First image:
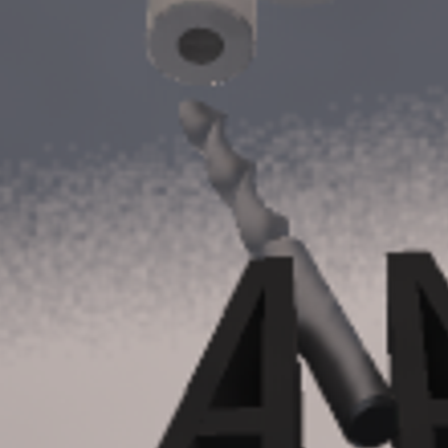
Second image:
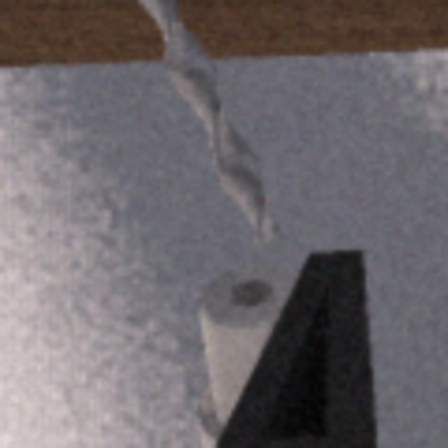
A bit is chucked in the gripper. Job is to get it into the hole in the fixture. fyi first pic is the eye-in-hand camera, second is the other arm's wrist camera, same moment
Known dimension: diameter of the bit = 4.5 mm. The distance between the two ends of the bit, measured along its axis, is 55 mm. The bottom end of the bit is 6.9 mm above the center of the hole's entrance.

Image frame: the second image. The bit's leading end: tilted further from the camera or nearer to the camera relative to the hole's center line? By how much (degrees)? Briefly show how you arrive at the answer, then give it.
If it were straight, the bit would be seen about 56° from end-on
It's seen about 72° from end-on
Its tail end leans 72 - 56 = 16° further from the camera, so its leading end points nearer to the camera
=> Nearer, 16°
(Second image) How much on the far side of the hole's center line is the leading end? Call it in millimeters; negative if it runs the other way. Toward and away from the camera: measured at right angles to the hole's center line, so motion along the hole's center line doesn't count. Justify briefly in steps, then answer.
The second image: leading end at (267, 235), hole at (250, 293)
The first image: leading end at (199, 111), hole at (200, 46)
Let g be the gap along the axis, d the offset away from the second image's camera, and s the offset to the right in the second image
s ≈ 2.7 mm
In the second image it looks 5.7 mm out along the axis: 0.81 g + 0.58 d = 5.7
In the first image it looks 0.2 mm across the axis (right is positive): 1.0 d + 0.04 s = 0.2
Solving: g = 7.0 mm, d = 0.1 mm
=> 0.1
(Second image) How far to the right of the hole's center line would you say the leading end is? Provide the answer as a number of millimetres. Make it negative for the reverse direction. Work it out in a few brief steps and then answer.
Leading end at (267, 235), hole at (250, 293)
Gap along the axis ≈ 6.9 mm
Pushed straight in, it lands at (275, 289)
Its miss has a component of 25.9 px to the right
Scale that way ≈ 9.48 px/mm
Offset = 25.9 / 9.48 = 2.7 mm
=> 2.7
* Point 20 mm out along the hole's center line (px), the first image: (194, 181)
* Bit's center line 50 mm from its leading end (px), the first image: (351, 385)
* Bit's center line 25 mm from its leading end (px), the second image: (169, 21)
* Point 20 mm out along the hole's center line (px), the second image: (226, 133)
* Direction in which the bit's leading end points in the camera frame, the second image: [0.39, 0.89, 0.25]
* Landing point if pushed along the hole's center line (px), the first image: (201, 67)
